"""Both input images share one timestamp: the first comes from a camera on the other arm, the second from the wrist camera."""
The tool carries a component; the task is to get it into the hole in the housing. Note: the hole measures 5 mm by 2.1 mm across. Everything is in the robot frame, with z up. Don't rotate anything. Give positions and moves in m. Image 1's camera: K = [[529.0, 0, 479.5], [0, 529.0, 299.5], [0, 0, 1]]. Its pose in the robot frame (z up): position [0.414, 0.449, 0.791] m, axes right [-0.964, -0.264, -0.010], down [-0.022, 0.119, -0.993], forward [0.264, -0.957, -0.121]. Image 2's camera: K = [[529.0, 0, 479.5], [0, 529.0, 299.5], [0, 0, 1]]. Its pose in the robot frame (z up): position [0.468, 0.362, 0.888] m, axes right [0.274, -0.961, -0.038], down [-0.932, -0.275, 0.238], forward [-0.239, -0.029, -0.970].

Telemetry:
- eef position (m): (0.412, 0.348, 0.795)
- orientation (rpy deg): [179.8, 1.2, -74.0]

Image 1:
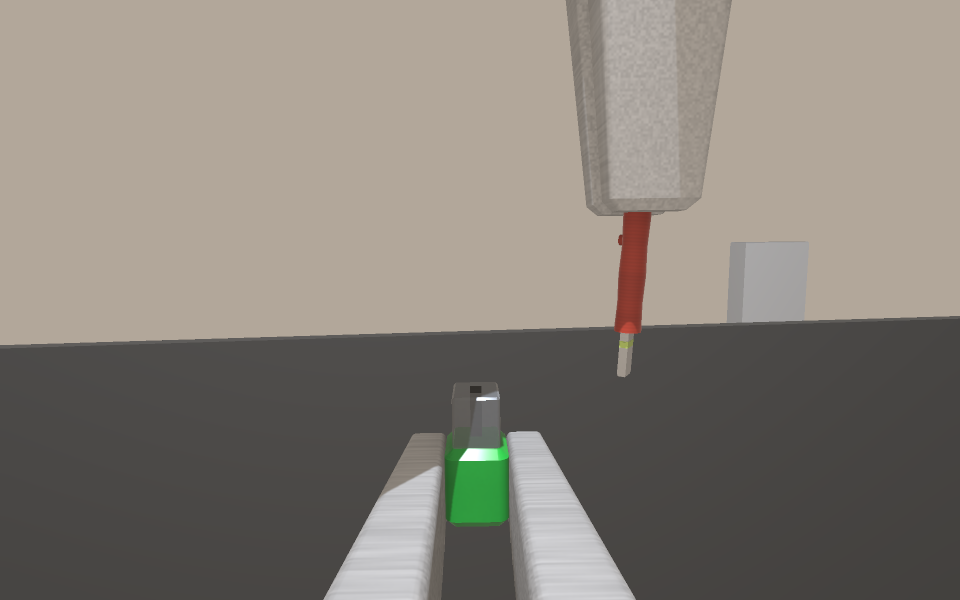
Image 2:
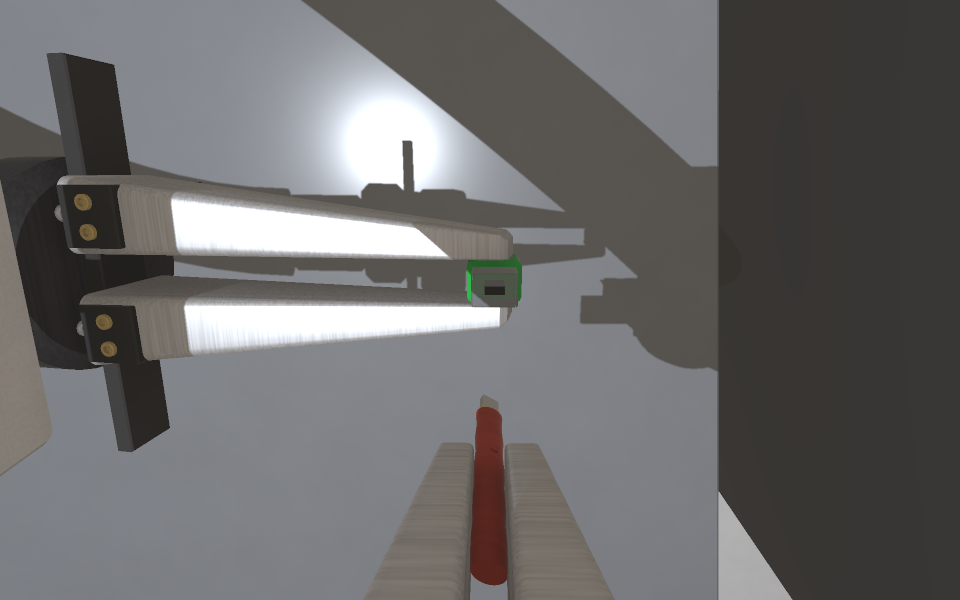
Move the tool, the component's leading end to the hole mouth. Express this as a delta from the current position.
(0.027, 0.006, -0.003)

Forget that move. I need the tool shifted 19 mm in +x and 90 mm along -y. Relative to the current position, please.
(0.019, -0.090, 0.000)
